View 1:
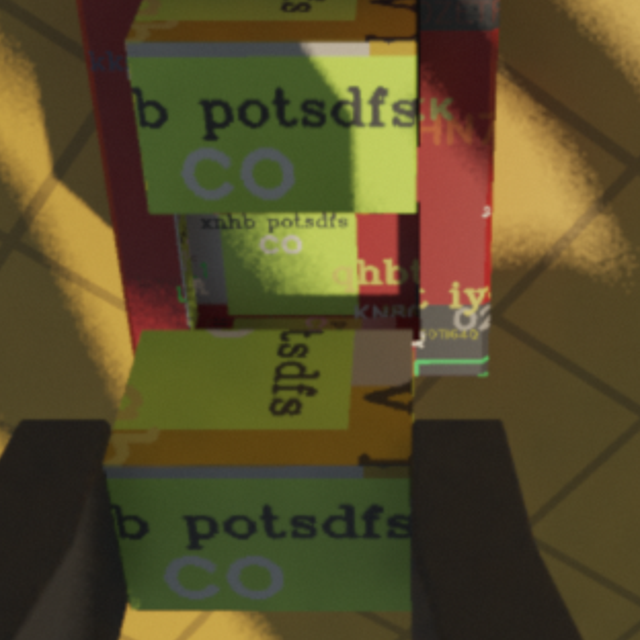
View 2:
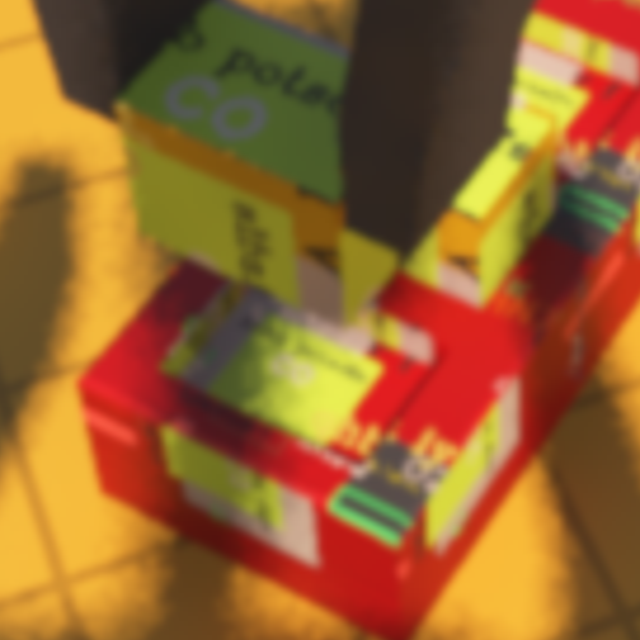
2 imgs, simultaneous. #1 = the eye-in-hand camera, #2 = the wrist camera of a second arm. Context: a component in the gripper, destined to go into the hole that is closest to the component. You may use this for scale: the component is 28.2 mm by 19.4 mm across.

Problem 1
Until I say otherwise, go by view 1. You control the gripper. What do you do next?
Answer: It's lined up and straight, so guide it straight in.
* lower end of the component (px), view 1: [283, 402]
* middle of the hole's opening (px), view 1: [302, 274]
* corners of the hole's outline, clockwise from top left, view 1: [174, 202], [420, 201], [421, 341], [192, 341]
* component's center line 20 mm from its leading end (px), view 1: [265, 529]
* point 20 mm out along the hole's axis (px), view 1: [289, 370]
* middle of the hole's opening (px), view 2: [306, 358]
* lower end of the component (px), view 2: [288, 223]
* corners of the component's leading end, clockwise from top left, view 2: [235, 123], [438, 214], [346, 332], [137, 233]
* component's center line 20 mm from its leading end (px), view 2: [275, 103]
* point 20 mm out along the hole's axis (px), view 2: [295, 253]
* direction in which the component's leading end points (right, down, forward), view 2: [-0.01, 0.69, 0.72]
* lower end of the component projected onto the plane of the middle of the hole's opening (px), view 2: [302, 358]
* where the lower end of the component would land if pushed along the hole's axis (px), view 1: [299, 276]
